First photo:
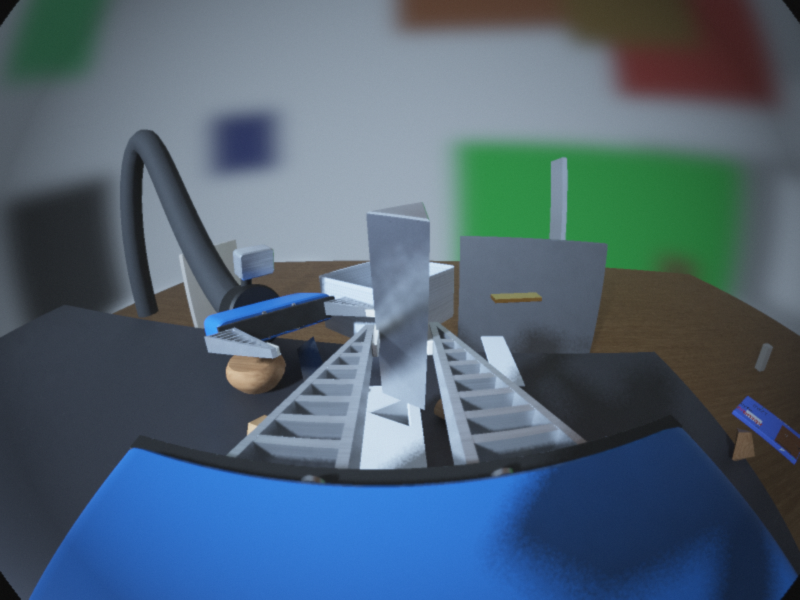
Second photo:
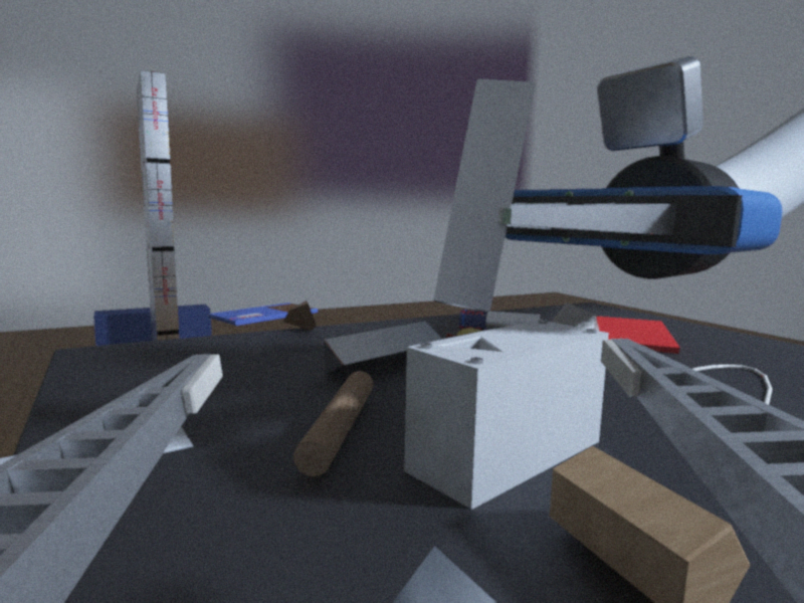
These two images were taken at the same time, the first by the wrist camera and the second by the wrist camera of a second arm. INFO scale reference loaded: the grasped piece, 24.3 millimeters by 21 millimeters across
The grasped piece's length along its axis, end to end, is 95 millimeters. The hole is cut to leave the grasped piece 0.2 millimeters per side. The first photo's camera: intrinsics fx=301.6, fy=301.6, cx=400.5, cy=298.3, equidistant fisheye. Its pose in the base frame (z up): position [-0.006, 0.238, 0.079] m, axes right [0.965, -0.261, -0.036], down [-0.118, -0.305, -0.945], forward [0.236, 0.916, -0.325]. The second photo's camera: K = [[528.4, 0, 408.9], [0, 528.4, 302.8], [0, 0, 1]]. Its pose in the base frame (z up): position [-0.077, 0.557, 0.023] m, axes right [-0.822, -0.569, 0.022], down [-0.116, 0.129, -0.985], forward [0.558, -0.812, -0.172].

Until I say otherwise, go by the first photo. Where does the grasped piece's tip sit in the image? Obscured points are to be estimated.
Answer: x=409, y=392

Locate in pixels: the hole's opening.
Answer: x=395, y=411

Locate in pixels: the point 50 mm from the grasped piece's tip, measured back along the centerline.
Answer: x=408, y=315

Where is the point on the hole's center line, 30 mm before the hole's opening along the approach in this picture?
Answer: x=392, y=365

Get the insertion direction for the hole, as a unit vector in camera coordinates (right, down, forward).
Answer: [0.04, 0.94, 0.33]

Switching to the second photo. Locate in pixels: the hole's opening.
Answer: x=473, y=344

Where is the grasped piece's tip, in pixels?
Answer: x=464, y=307

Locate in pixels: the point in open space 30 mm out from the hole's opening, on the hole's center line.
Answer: x=476, y=272

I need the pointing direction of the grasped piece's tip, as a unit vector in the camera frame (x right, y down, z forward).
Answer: [-0.19, 0.98, 0.01]

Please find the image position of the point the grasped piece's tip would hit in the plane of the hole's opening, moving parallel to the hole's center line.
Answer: x=463, y=339

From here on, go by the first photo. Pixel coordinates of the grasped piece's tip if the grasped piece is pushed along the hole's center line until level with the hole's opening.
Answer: x=409, y=412

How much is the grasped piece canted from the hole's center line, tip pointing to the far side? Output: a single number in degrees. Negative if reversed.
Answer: 13

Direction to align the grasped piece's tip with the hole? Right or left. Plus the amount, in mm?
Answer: Left, 8 mm

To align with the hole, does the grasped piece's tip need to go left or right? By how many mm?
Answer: Left, 8 mm

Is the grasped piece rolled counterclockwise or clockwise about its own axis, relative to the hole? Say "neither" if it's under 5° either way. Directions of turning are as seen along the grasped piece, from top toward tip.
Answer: neither

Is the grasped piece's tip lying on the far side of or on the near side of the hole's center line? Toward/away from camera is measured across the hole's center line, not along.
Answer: Near side

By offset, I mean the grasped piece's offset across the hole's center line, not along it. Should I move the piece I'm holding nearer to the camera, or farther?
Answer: I should move it farther.
